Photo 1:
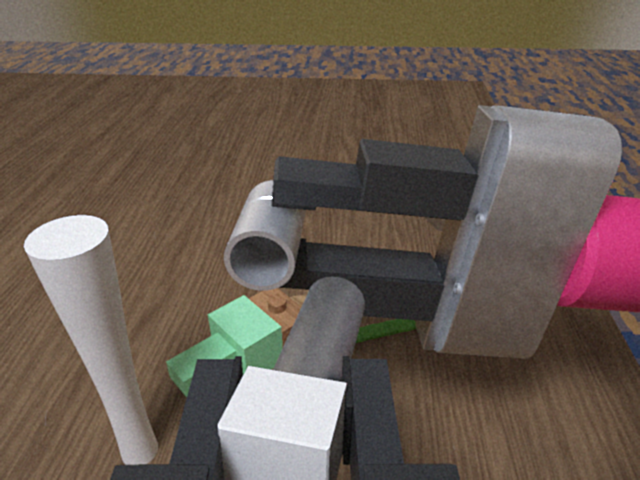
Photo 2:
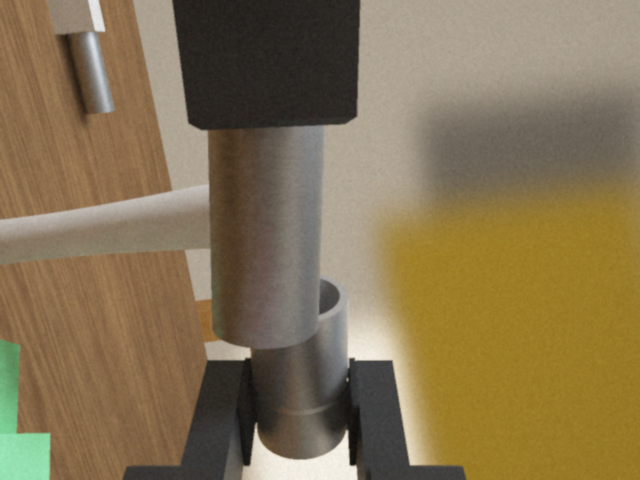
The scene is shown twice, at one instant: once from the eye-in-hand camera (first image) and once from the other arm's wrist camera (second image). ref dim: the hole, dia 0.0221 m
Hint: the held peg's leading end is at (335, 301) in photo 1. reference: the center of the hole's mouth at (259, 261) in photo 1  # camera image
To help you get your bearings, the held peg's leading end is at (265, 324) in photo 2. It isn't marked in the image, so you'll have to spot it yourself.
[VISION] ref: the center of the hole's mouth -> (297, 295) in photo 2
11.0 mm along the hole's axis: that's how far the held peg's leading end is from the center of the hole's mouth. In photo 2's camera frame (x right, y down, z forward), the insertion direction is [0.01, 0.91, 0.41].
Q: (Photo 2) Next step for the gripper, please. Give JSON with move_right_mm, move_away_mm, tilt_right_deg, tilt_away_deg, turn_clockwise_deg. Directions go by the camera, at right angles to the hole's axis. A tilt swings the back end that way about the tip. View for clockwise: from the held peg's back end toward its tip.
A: {"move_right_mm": 7.4, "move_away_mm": 29.4, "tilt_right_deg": -3, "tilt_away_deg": -9, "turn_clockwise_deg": 0}
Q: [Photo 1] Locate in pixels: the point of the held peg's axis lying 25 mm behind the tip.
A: (320, 345)
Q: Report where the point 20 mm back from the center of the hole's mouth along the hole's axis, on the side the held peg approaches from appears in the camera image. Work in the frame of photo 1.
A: (248, 294)
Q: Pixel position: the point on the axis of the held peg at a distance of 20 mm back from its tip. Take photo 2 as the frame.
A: (266, 226)
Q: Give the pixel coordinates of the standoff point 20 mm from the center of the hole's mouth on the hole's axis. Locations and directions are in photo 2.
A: (294, 224)
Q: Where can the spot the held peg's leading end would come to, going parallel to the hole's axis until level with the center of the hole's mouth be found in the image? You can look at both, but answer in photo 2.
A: (268, 369)
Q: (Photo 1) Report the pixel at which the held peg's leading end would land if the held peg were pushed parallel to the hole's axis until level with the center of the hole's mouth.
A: (337, 284)
